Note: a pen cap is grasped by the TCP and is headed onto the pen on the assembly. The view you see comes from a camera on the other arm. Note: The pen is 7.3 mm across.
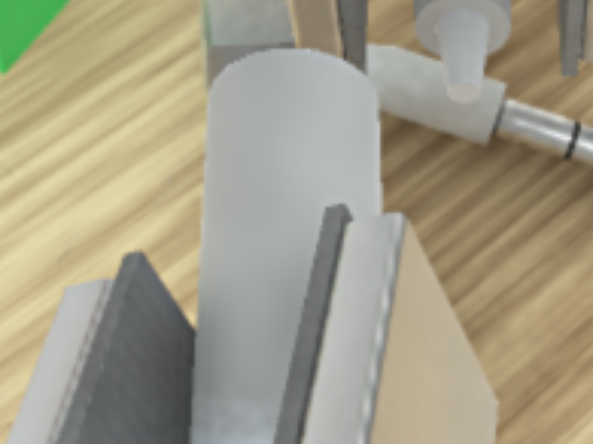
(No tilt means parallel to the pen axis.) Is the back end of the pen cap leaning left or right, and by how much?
Right, 2°

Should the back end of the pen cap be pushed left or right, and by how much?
Left, 2°

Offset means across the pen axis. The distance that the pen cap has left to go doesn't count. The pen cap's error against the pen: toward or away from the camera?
Toward

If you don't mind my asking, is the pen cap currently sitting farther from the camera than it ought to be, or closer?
closer

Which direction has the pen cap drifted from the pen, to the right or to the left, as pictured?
It has drifted to the left.
